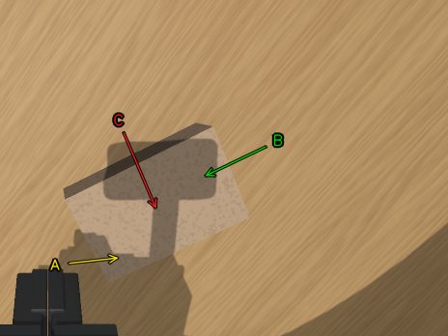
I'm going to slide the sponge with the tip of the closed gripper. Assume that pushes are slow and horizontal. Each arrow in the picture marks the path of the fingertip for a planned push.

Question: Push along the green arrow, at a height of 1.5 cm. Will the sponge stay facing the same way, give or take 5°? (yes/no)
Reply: yes
